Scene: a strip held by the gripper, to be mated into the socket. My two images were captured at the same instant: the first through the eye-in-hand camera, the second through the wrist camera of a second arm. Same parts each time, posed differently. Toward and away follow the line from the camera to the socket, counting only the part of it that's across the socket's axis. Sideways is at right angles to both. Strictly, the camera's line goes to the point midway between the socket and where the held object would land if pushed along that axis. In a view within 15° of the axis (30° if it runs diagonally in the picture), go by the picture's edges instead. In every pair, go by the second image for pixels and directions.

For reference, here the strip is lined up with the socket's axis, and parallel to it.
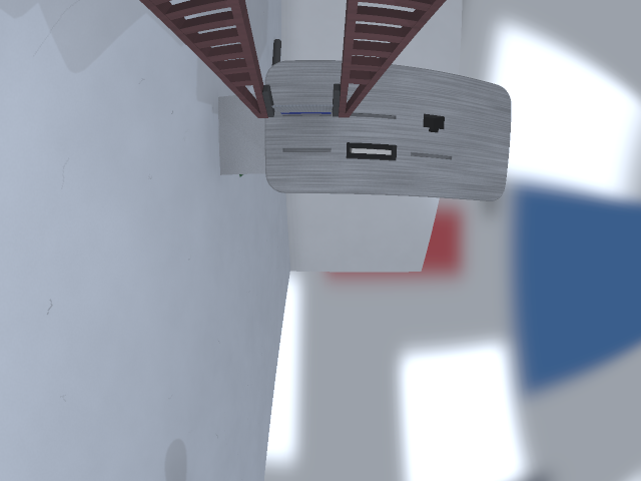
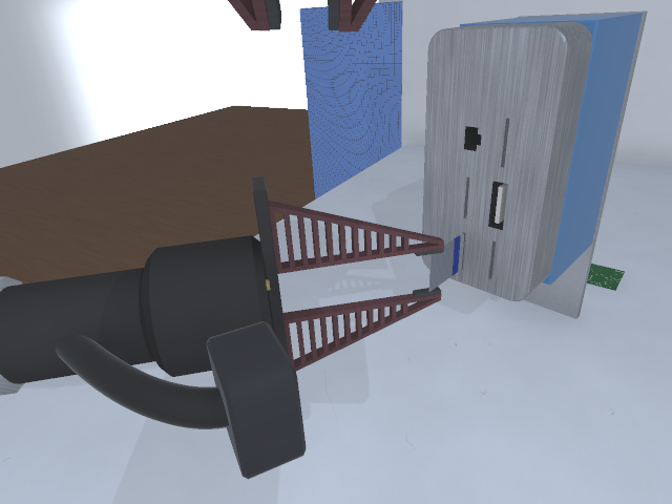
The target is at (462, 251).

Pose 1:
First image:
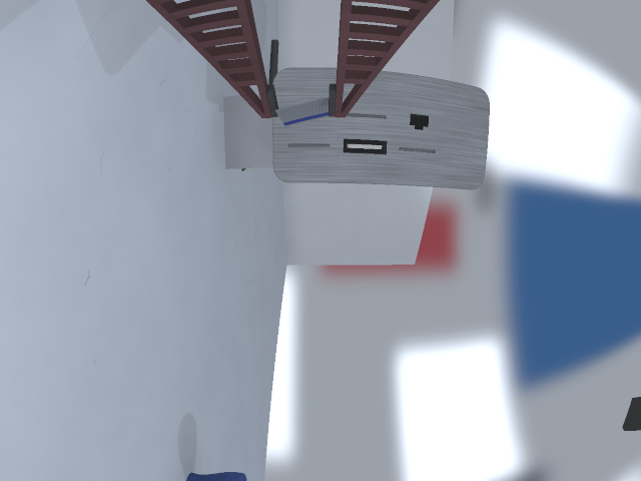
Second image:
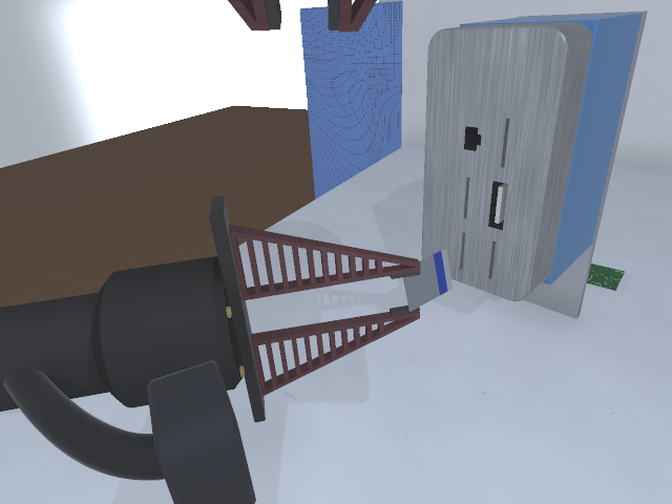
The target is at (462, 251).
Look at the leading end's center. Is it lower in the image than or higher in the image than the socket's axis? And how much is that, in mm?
Lower, 4 mm
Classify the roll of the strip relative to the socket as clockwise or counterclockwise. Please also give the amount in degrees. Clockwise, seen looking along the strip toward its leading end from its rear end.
Counterclockwise, 14.0°
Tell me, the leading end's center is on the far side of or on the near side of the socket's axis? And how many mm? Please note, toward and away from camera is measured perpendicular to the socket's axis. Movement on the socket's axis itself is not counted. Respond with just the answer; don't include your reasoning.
Near side, 4 mm
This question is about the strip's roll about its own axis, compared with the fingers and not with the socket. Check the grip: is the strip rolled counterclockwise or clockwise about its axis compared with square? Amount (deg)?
Counterclockwise, 14.1°
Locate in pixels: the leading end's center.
(448, 268)
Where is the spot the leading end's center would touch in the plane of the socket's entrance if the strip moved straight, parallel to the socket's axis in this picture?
(470, 253)
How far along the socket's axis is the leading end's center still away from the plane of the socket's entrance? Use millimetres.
23 mm

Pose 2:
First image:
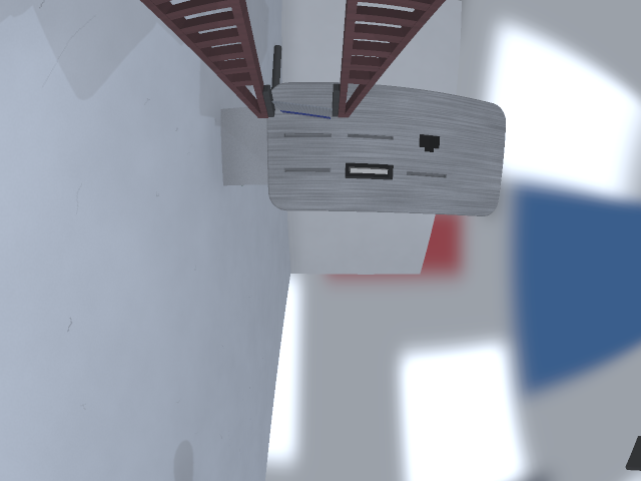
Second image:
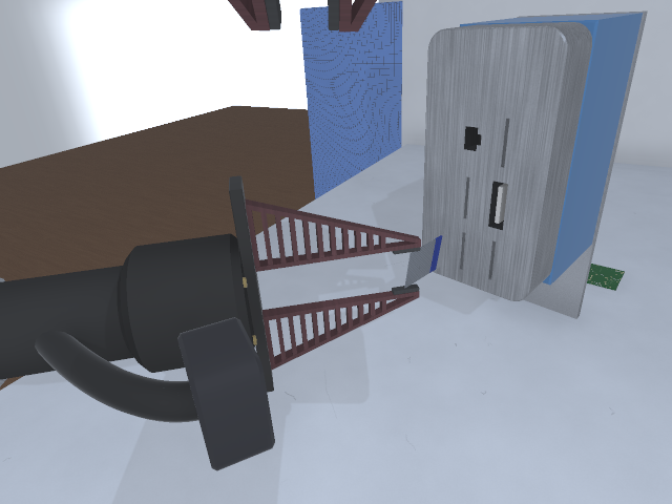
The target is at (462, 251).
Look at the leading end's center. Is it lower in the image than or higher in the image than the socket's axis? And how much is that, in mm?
Higher, 7 mm
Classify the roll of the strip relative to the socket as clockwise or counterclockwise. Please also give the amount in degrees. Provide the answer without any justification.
Clockwise, 8.4°
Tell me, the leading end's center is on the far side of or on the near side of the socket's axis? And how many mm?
Far side, 7 mm
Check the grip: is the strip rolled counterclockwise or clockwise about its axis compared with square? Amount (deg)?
Clockwise, 8.4°
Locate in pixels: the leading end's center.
(442, 250)
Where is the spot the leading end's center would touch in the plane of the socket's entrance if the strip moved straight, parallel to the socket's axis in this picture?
(447, 246)
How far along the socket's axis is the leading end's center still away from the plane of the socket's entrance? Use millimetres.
5 mm

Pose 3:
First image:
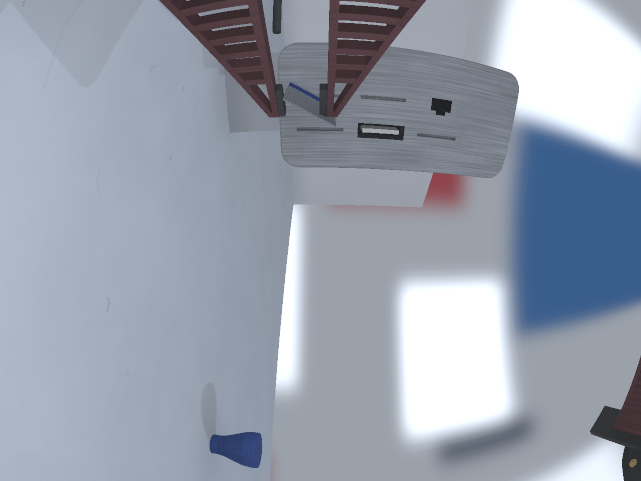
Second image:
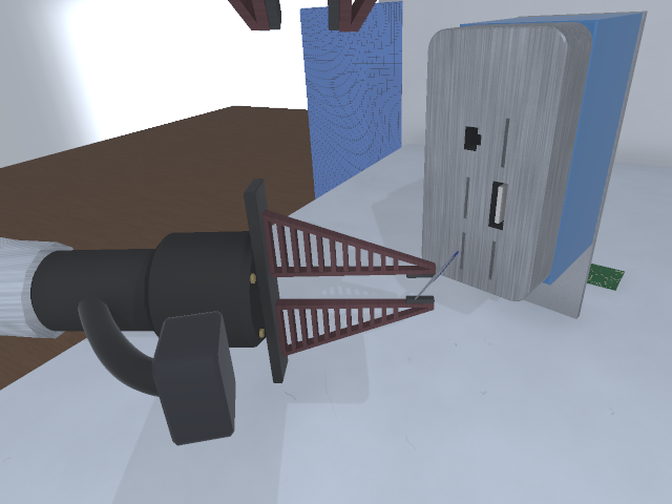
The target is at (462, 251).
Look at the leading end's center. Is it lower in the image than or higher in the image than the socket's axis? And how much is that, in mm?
Lower, 1 mm
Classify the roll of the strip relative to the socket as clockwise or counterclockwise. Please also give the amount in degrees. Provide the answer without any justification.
Clockwise, 30.7°
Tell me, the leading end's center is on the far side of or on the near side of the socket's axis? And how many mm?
Far side, 4 mm
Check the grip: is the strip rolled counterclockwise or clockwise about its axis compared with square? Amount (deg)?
Clockwise, 30.7°
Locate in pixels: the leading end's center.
(450, 261)
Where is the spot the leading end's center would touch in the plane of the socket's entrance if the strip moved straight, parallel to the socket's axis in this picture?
(458, 256)
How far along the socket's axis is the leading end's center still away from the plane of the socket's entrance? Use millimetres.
9 mm

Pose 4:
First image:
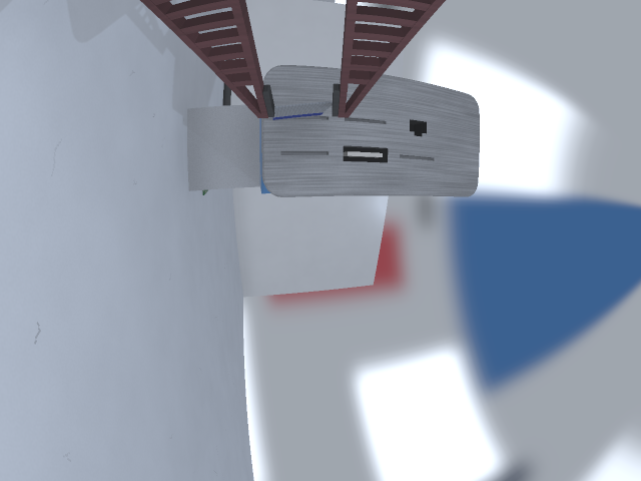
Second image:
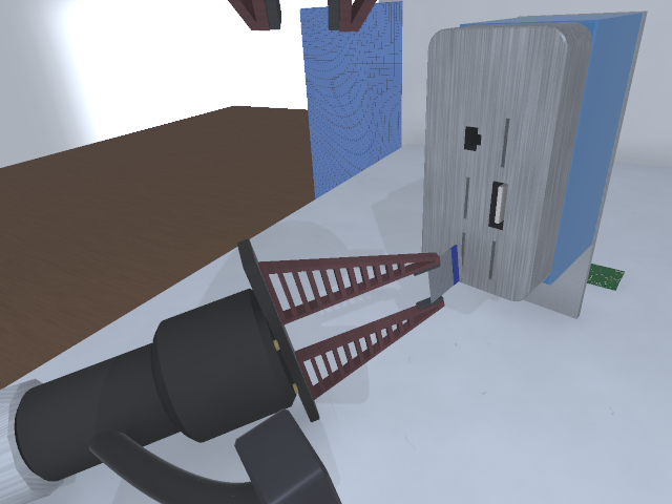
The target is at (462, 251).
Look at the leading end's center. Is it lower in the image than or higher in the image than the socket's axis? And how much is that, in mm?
Lower, 4 mm
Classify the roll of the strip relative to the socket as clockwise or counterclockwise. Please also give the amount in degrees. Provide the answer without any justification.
Counterclockwise, 6.9°
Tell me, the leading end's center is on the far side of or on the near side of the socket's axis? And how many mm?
Far side, 3 mm
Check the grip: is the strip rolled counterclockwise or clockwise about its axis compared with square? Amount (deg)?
Counterclockwise, 7.3°
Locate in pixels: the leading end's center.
(461, 260)
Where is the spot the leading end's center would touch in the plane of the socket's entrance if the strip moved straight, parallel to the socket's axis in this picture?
(462, 259)
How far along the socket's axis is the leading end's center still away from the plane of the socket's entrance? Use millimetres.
2 mm
